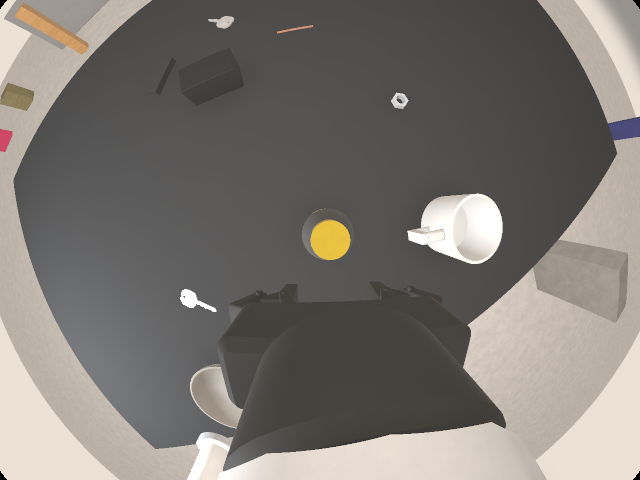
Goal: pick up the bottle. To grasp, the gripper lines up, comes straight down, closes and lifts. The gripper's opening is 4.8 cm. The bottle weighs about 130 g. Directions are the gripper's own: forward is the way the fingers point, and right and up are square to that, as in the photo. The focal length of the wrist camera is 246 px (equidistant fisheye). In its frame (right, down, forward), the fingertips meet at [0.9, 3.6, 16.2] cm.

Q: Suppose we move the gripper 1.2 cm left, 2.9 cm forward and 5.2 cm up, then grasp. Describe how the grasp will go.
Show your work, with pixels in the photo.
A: Open fingertips: [282, 215] and [345, 214]
Their height above the table: 12.1 cm
Way in: clear.
The fingers overlap it by 1.5 cm from their tips.
They only catch its edge, so the first finger pushes it aside.
Answer: A finger catches its edge, and pushes it aside.

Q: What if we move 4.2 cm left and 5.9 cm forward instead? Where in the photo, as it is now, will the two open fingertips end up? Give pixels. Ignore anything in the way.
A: [257, 272] and [309, 272]

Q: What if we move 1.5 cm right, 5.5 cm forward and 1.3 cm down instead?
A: [319, 287] and [371, 285]

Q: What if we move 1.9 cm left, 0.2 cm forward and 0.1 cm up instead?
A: [271, 291] and [341, 290]

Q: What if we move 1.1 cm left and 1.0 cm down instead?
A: [283, 308] and [352, 306]

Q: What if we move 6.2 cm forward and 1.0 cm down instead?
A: [303, 282] and [354, 280]

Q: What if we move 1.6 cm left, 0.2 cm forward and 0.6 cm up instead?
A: [274, 285] and [344, 284]

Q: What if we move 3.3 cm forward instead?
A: [300, 280] and [360, 278]

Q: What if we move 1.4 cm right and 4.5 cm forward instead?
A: [317, 276] and [373, 274]
